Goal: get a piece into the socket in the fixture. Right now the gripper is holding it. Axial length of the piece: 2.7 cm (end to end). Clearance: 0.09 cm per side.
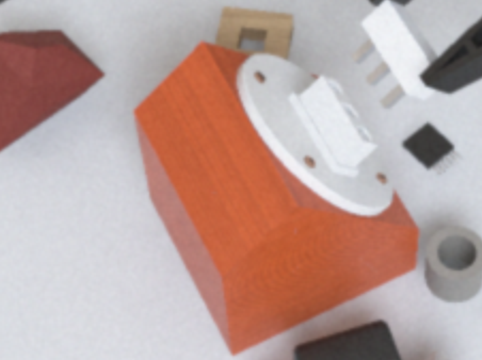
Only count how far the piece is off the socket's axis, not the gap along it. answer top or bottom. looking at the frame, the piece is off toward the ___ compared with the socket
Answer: top
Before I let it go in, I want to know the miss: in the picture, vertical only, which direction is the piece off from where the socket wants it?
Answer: Up
